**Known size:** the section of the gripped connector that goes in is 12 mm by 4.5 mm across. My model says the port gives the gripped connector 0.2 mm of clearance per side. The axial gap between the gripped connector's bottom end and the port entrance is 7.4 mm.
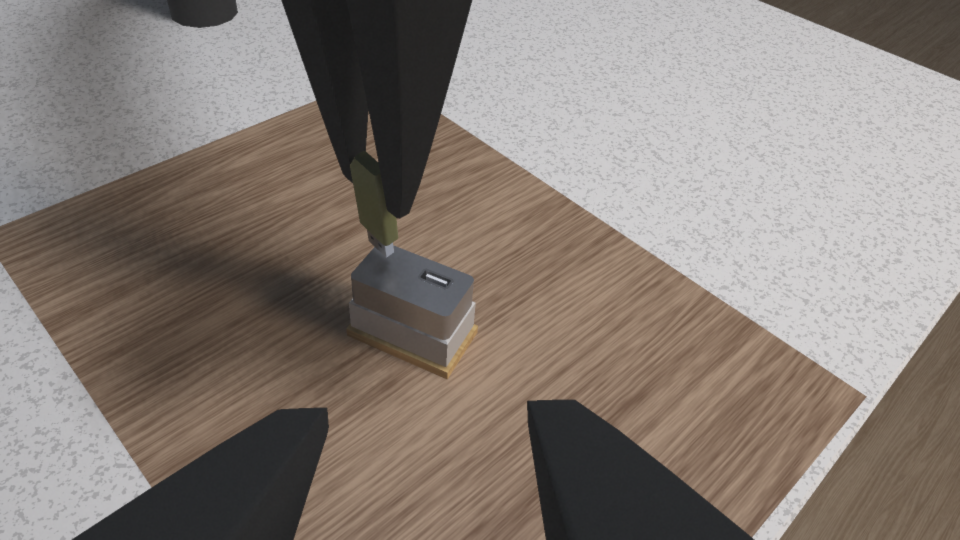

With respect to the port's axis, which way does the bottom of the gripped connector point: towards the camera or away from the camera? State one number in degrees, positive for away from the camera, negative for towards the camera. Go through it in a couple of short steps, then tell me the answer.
If it were straight, the gripped connector would be seen about 47° from end-on
It's seen about 35° from end-on
Its back end leans 47 - 35 = 12° towards the camera, so its bottom points away from the camera
Final answer: 12

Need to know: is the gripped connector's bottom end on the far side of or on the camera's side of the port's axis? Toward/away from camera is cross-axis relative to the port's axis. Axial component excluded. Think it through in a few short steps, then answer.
Bottom at [381, 246], port at [435, 278]
Gap along the axis ≈ 7.4 mm
Pushed straight in, it lands at [381, 259]
Its miss has a component of 20.3 px away from the camera
Scale that way ≈ 1.66 px/mm
Offset = 20.3 / 1.66 = 12.2 mm
Final answer: Far side

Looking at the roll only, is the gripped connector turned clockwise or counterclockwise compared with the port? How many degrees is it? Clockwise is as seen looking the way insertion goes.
20° clockwise

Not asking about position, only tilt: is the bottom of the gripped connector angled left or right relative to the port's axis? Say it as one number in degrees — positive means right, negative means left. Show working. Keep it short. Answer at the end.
Bottom at [381, 246]
50 mm back along its center line: [370, 168]
If it were straight, that would be at [377, 150]
The difference has a component of 6.0 px left
At about 2.72 px/mm, that's 6.0 / 2.72 = 2.2 mm
Its back end leans asin(2.2 / 50) = 3° that way, so its bottom points right
Final answer: 3

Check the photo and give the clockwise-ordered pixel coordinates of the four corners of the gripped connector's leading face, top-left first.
[368, 241], [376, 235], [394, 252], [386, 258]

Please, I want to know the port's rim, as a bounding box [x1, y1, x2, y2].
[419, 270, 451, 287]

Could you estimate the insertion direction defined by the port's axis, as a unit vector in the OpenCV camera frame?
[-0.06, 0.71, 0.71]

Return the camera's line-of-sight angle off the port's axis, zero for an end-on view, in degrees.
44
